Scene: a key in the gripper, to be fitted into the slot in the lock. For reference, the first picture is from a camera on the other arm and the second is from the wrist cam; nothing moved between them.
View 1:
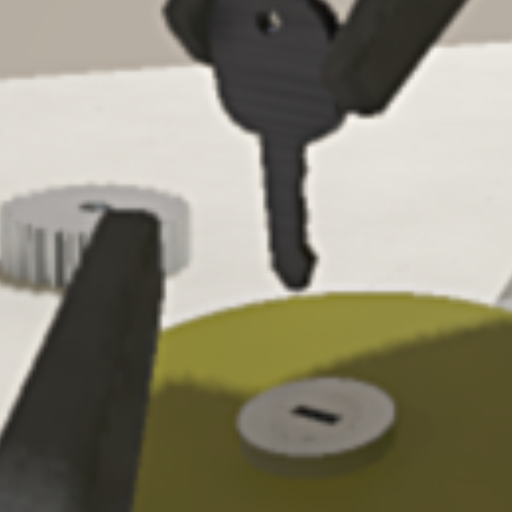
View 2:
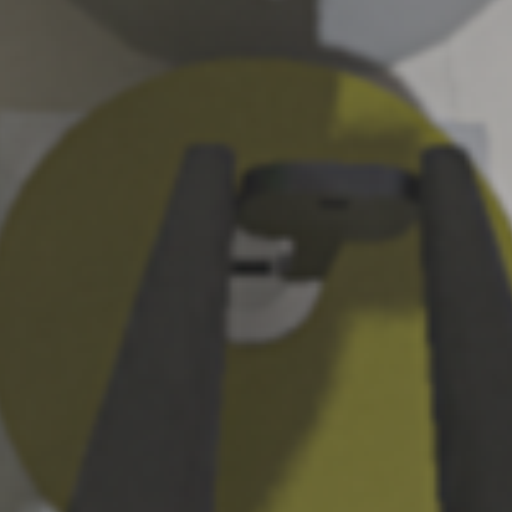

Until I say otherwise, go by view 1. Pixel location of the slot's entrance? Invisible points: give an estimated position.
[316, 415]
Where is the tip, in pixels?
[298, 288]
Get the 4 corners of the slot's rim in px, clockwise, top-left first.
[288, 413], [300, 405], [344, 417], [332, 425]
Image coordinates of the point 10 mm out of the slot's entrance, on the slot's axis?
[311, 355]
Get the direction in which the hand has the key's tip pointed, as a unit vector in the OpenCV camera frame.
[0.06, 0.92, 0.39]
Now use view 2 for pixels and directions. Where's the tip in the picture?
[295, 274]
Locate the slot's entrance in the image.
[247, 268]
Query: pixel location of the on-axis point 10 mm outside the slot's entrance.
[252, 251]
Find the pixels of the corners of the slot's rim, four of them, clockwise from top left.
[221, 259], [273, 259], [273, 277], [221, 277]
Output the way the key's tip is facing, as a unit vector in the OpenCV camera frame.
[-0.14, 0.32, 0.94]
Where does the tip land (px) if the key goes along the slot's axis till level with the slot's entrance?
[283, 302]
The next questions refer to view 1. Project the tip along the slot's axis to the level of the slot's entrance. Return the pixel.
[307, 391]
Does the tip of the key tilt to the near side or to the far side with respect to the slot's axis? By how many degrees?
0°
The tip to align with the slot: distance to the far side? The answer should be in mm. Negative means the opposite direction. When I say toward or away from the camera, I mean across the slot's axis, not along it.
-7.8
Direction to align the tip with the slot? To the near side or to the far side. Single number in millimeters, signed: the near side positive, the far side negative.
7.8
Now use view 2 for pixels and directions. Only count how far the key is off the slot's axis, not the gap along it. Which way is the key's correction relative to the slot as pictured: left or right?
Left
